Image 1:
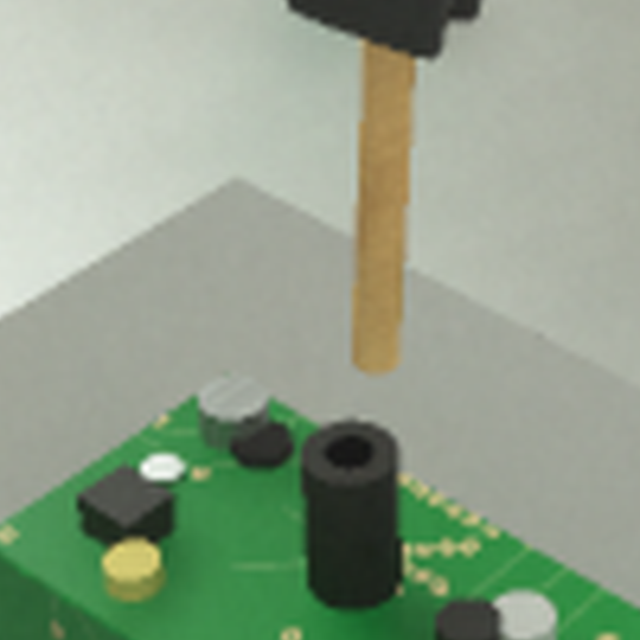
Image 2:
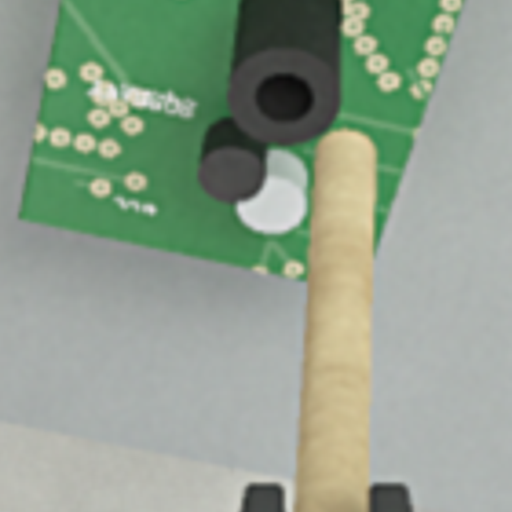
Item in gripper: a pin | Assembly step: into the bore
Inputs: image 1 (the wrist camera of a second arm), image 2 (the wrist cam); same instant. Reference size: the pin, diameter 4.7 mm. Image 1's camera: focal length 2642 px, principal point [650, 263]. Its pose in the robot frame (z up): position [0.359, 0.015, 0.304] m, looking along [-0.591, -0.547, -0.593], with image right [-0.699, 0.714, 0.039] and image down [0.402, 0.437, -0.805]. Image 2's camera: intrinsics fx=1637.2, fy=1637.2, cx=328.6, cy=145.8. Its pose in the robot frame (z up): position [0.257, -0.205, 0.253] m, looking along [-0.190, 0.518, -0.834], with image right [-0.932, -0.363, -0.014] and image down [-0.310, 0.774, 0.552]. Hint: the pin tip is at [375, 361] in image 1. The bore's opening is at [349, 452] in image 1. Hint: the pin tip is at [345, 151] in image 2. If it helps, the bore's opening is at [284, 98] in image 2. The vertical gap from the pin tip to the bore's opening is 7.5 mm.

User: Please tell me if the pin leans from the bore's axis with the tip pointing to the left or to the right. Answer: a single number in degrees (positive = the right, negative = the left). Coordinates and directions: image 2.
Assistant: 1

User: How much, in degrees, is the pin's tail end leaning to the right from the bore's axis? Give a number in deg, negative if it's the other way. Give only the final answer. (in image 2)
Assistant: -1

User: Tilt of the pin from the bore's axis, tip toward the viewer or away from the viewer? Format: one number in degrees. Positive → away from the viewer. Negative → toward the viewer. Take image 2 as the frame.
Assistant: -4

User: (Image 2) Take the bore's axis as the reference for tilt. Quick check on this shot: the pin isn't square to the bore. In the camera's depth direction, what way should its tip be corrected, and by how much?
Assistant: Away from the camera, 4°
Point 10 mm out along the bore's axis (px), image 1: [346, 370]
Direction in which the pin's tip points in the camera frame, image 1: [-0.10, 0.77, 0.63]
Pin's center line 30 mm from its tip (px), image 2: [333, 437]
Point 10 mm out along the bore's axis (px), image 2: [279, 165]
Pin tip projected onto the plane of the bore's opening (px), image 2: [345, 100]
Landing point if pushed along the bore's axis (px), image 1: [376, 422]
